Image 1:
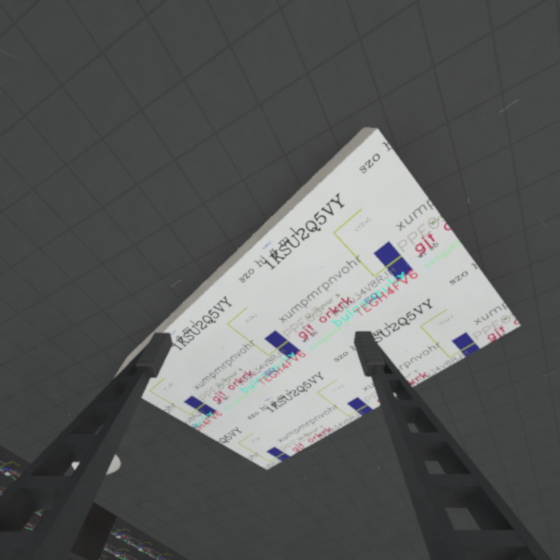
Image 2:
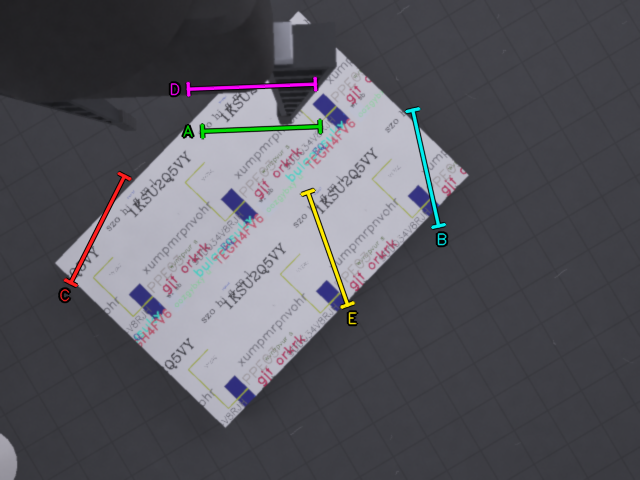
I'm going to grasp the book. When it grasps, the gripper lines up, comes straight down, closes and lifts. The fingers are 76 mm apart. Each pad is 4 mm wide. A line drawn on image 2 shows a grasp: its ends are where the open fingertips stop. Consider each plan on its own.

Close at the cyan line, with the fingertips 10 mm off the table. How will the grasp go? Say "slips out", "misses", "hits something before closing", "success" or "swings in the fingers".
slips out

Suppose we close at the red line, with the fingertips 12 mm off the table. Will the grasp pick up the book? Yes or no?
No
